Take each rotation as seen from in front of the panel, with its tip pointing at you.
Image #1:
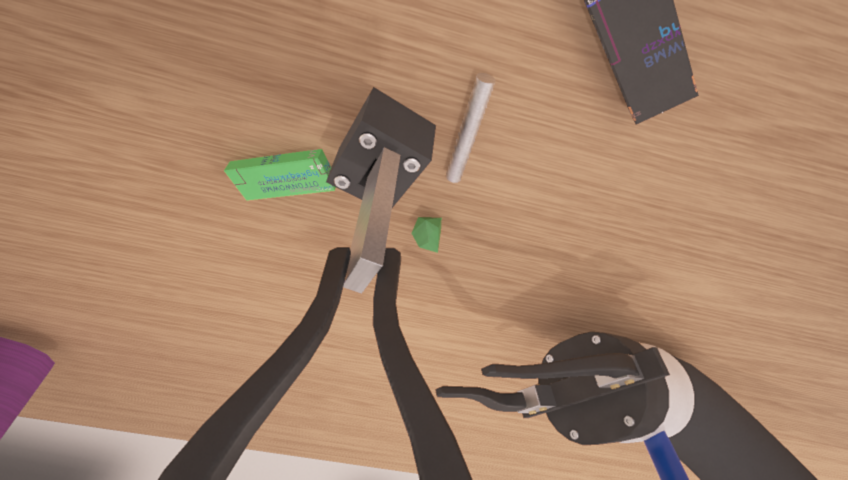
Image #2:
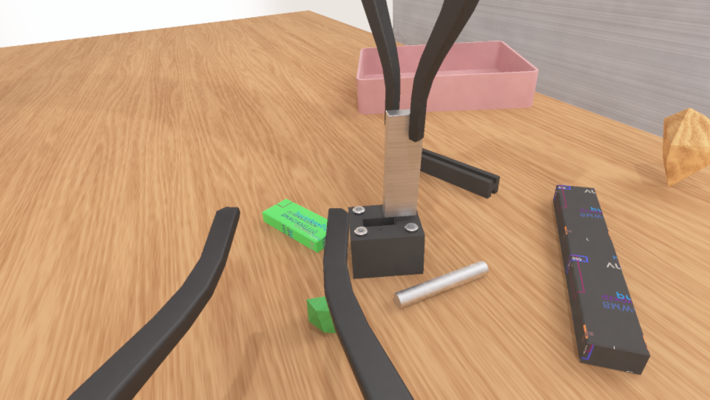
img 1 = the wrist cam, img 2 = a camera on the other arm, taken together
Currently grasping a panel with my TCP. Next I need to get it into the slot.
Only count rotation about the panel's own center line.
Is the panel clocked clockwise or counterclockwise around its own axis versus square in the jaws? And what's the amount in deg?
counterclockwise, 31°
